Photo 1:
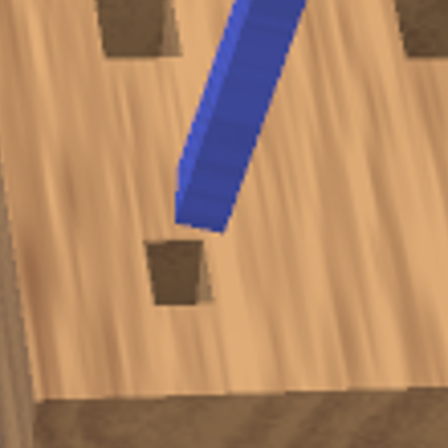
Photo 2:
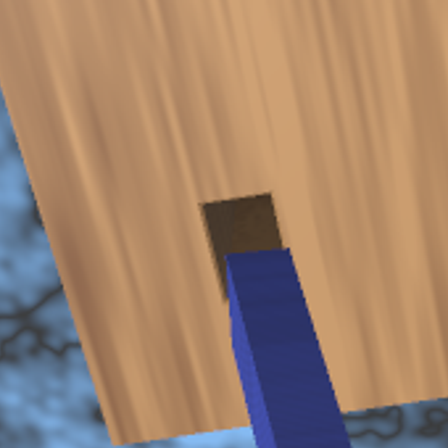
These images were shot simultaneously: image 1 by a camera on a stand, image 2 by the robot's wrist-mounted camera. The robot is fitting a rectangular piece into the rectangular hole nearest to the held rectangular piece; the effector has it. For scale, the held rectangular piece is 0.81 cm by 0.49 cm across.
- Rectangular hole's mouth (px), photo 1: (179,270)
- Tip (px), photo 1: (199,203)
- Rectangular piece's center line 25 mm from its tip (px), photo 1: (266,12)
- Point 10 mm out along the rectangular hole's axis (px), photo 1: (187,195)
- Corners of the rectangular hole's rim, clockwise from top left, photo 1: (145,239), (203,237), (214,301), (155,303)
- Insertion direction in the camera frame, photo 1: [-0.03, 0.73, 0.68]
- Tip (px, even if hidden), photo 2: (259,294)
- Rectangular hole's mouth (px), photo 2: (247,249)
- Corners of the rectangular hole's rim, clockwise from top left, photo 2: (201,205), (270,194), (292,291), (225,301)
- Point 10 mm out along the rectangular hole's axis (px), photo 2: (242,312)
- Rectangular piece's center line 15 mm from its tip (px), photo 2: (287,395)
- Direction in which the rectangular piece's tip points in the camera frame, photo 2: [-0.19, -0.64, 0.75]
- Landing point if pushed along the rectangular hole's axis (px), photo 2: (263,241)
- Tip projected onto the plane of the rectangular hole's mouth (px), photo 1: (193,267)
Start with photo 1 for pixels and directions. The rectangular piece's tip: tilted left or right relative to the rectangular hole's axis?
Left
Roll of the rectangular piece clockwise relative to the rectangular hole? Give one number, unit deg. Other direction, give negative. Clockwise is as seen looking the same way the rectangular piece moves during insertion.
9
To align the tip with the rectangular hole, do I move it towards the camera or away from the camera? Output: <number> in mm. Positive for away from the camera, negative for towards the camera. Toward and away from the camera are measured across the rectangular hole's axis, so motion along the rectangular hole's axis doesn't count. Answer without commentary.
-1
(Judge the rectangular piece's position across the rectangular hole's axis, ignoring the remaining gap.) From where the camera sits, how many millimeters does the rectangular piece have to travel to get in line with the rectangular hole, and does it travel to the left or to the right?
1 mm, to the left
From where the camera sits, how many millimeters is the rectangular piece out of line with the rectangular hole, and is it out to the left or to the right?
1 mm, to the right
